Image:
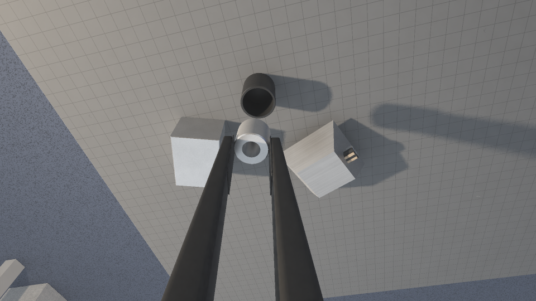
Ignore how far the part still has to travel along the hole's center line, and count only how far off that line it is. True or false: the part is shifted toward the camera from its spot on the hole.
False

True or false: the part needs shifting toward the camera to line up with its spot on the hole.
True

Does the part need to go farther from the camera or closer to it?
Closer to the camera, by 6.5 mm.
